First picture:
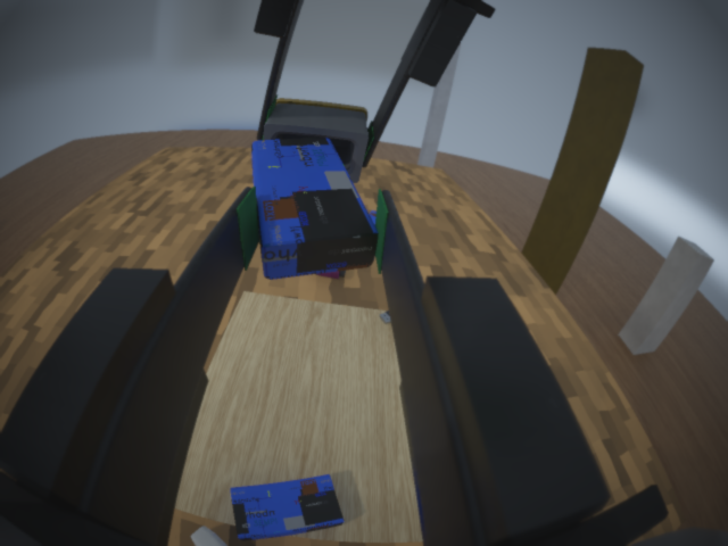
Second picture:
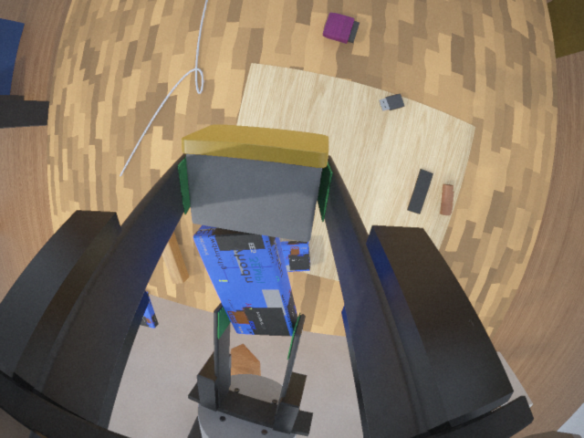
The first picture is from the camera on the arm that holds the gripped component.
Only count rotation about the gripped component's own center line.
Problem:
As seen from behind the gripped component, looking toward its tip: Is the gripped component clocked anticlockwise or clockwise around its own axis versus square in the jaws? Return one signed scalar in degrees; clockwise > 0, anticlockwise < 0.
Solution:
5
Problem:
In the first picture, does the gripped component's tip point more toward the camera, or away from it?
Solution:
Away
